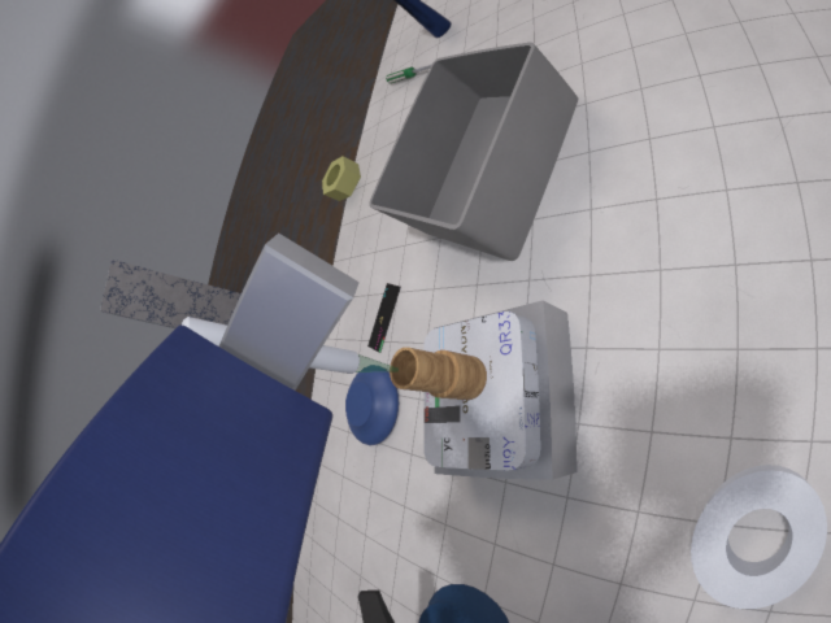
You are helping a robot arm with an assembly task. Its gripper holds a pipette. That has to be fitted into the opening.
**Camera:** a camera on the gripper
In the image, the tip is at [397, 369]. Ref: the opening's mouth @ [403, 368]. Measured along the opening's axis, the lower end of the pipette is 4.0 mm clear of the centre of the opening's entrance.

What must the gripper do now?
It's lined up and straight, so guide it straight in.
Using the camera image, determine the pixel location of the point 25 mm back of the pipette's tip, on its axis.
[344, 361]
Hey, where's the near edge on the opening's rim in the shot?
[416, 369]
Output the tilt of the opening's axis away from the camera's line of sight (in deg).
48
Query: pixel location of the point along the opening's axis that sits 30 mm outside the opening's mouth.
[340, 357]
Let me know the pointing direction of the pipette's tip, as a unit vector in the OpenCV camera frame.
[0.70, 0.21, 0.68]
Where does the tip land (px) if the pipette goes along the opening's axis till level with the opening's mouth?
[405, 370]
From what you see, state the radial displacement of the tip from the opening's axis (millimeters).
1.5
